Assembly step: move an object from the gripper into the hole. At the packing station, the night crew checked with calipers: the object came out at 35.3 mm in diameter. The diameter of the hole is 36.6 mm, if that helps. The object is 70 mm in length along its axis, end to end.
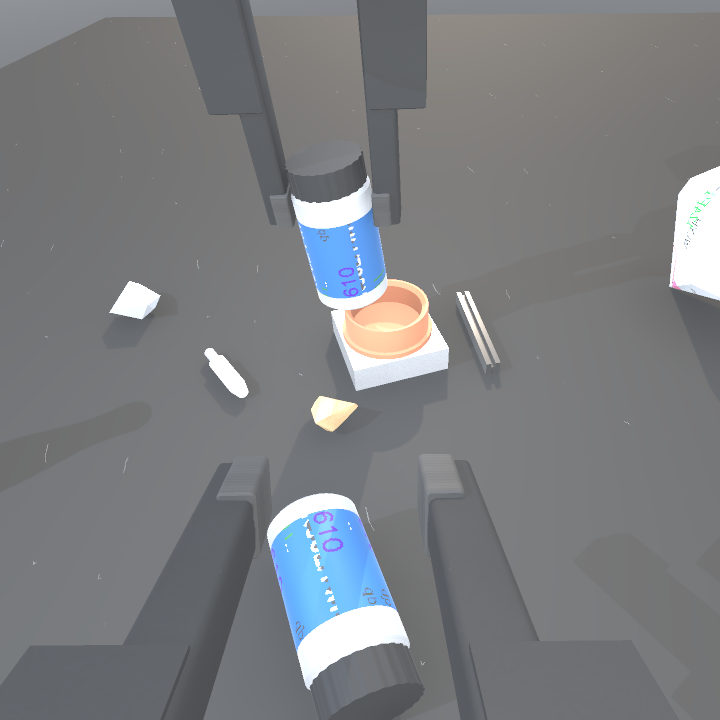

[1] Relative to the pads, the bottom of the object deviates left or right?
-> Right
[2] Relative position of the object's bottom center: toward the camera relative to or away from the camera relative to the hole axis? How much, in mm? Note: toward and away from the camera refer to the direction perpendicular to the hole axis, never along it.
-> Away, 1 mm
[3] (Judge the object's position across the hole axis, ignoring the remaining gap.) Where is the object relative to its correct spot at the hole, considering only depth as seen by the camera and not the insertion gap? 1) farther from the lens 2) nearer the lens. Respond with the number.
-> 1
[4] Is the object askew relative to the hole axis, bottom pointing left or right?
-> Right
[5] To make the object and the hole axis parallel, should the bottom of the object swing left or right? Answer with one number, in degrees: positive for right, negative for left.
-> -6
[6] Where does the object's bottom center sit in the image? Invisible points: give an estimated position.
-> (353, 290)
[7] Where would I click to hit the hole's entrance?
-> (386, 304)
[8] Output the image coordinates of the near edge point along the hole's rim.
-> (388, 327)
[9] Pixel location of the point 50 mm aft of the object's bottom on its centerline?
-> (333, 200)
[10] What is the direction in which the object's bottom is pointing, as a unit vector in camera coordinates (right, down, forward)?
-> [0.17, 0.72, 0.67]
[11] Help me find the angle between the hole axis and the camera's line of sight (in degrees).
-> 52 degrees
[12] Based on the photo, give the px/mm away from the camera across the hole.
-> 1.2
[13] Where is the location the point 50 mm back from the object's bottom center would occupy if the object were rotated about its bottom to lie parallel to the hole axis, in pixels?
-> (344, 199)
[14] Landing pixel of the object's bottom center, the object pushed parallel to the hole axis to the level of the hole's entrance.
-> (354, 304)
